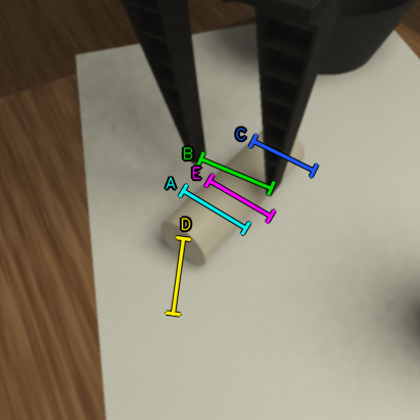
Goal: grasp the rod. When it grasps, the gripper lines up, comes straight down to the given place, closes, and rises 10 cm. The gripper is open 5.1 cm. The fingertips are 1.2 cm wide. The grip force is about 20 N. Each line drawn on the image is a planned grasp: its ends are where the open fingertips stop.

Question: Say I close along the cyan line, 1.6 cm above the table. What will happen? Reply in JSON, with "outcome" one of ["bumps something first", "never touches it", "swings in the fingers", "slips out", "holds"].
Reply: {"outcome": "holds"}
